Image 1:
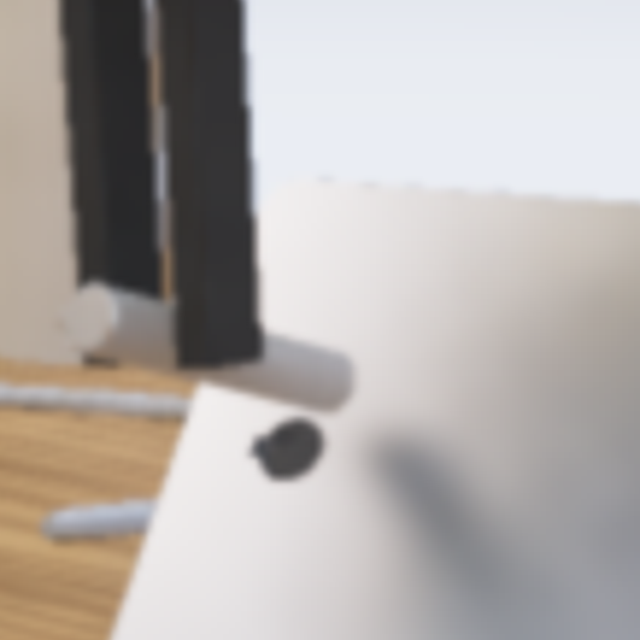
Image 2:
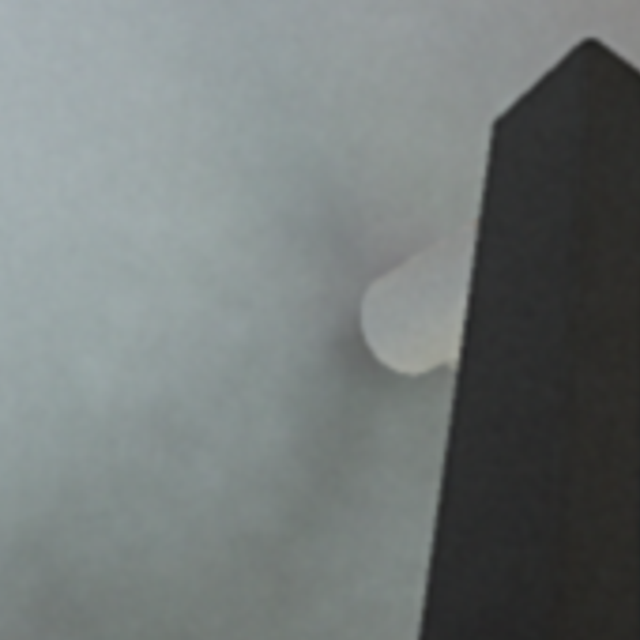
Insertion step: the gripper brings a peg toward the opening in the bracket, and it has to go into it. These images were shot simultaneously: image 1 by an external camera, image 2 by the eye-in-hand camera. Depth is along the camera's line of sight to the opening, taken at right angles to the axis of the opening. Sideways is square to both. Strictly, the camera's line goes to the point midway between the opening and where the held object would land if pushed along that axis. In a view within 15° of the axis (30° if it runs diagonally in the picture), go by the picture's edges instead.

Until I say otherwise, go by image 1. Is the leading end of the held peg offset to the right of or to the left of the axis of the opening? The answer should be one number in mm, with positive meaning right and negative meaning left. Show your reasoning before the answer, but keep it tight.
Tip at [333, 383], opening at [291, 449]
Gap along the axis ≈ 8.7 mm
Pushed straight in, it lands at [356, 410]
Its miss has a component of 74.8 px right
Scale that way ≈ 6.9 px/mm
Offset = 74.8 / 6.9 = 10.8 mm
Final answer: 10.8
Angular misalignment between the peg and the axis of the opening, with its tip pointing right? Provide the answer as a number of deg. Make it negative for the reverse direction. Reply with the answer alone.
22
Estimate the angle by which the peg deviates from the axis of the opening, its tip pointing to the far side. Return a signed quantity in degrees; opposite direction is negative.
2
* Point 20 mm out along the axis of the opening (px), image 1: [235, 386]
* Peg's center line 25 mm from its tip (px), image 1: [220, 353]
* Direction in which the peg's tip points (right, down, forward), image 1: [0.70, 0.03, 0.72]
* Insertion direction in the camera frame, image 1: [0.47, 0.31, 0.83]
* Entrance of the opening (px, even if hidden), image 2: [488, 306]
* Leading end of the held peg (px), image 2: [403, 324]
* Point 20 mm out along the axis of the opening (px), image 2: [558, 277]
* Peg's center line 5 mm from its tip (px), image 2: [434, 307]
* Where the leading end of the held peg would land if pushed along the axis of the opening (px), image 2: [379, 335]
